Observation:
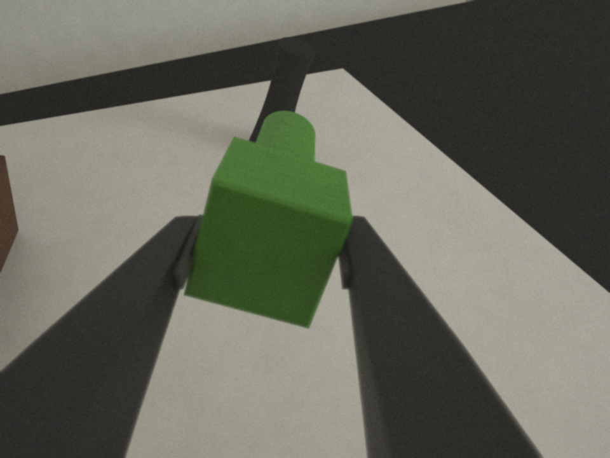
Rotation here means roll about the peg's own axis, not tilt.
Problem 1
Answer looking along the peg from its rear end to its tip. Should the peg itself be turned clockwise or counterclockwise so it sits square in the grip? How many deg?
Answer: counterclockwise, 17°

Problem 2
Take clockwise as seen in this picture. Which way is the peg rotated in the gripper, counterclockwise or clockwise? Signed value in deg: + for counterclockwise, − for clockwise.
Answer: -17

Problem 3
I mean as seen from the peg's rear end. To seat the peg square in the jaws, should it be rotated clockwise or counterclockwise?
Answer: counterclockwise
